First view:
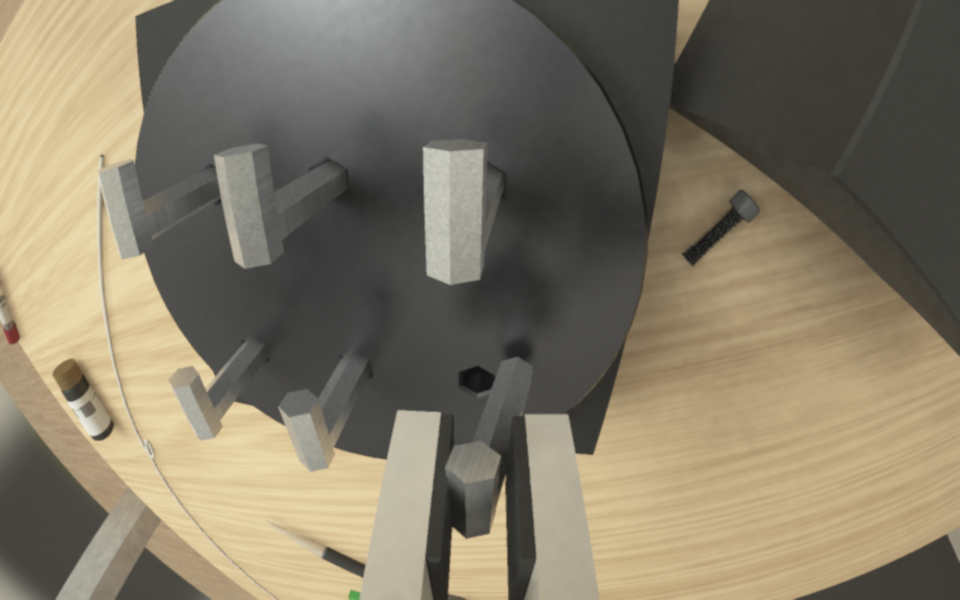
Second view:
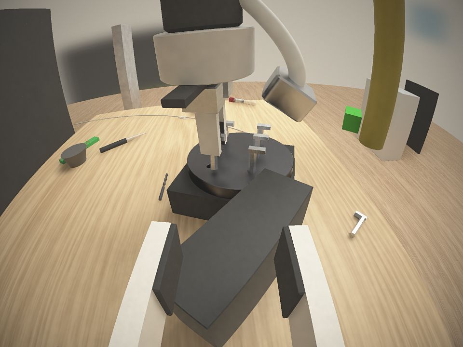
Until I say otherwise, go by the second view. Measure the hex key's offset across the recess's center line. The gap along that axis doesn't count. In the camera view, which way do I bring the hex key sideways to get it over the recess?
To the left

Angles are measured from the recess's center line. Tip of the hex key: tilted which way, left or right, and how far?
2° to the left

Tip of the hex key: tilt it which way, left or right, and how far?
2° to the right

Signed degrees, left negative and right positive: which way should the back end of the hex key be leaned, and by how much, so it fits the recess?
-2°

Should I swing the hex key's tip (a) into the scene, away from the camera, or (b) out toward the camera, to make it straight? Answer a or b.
a

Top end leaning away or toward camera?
away

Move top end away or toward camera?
toward

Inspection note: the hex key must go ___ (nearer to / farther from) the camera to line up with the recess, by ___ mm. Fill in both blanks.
Farther from, 11.0 mm

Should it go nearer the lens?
No
